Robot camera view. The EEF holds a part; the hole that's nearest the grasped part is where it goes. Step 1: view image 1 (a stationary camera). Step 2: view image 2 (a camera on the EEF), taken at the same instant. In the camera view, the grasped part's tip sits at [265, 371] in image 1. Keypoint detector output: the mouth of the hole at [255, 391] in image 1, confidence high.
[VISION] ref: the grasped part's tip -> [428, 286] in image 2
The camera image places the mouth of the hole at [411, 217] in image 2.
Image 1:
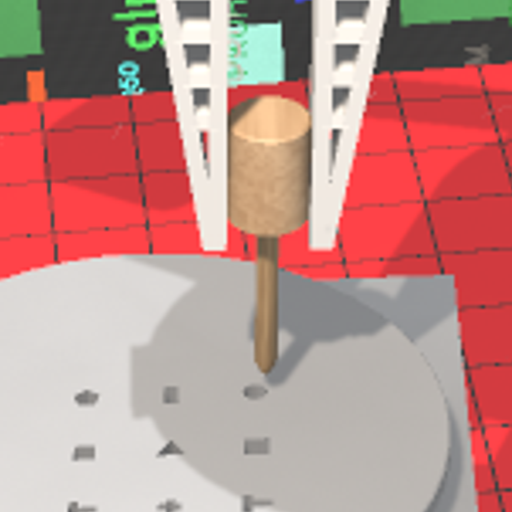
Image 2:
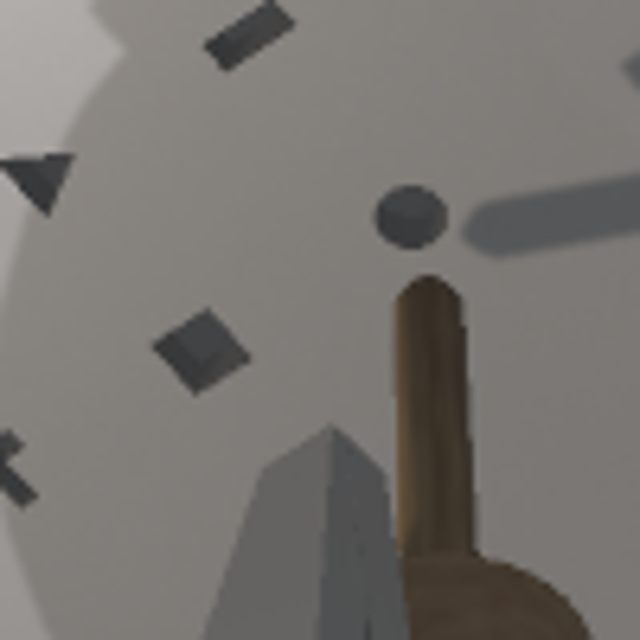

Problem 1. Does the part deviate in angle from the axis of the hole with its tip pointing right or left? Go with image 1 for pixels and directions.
Left
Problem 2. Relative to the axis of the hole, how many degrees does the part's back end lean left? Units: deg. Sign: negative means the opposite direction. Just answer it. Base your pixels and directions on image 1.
-2.6
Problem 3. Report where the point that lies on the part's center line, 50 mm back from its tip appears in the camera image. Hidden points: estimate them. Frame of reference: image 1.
[268, 146]
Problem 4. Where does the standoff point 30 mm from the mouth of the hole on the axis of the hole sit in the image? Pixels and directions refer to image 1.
[249, 261]
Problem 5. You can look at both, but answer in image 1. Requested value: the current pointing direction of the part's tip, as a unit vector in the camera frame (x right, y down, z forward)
[-0.05, 0.81, 0.59]
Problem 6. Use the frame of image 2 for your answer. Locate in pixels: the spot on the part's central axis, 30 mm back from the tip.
[440, 598]
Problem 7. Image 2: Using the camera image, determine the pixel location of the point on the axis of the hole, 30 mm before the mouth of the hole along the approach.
[402, 499]
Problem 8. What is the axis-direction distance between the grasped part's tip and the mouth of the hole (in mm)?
5 mm
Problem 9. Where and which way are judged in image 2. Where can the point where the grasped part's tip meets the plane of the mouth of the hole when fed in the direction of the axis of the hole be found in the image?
[428, 243]
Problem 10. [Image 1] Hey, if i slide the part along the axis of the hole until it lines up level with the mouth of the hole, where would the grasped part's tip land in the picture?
[266, 392]
